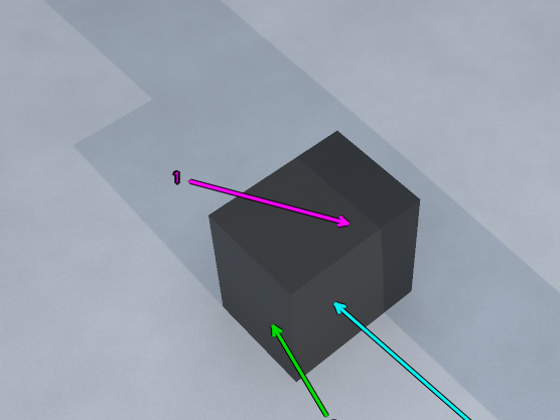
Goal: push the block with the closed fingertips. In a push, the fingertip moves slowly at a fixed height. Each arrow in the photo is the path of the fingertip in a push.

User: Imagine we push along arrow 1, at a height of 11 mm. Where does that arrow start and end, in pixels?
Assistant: From (190, 181) to (347, 223)

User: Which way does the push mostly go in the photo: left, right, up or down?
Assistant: right

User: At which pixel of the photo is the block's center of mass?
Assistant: (316, 255)

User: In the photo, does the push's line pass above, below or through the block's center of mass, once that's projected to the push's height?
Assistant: Above it

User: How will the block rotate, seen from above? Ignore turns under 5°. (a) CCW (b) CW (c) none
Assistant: b
